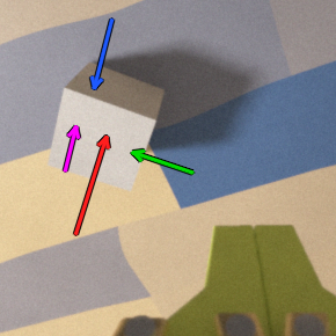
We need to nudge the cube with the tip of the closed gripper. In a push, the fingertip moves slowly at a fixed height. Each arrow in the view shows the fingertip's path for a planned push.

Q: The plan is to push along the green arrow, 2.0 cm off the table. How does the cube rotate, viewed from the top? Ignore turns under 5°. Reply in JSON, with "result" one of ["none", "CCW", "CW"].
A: {"result": "CW"}
